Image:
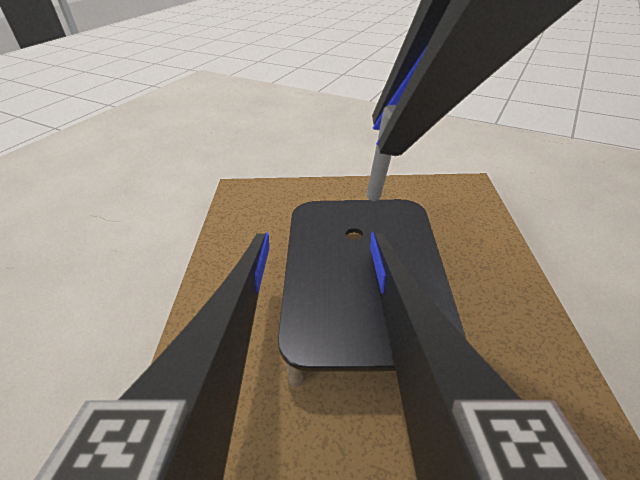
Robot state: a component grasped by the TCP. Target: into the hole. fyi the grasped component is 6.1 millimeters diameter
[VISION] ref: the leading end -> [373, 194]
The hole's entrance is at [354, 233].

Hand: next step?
Swing the component's top 5 degrees left and 21 degrees to the far side, pivoting on its leading end. Shift the component 8 mm left and 1 mm to the near side. Then guide it straight in.

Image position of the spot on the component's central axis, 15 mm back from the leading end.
[378, 172]

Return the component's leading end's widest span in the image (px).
15

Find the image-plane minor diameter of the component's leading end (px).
12

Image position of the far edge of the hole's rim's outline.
[354, 228]

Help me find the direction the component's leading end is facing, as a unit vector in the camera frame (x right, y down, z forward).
[-0.01, 0.46, 0.89]

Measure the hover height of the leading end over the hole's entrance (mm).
21

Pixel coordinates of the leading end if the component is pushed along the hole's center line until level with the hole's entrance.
[371, 232]
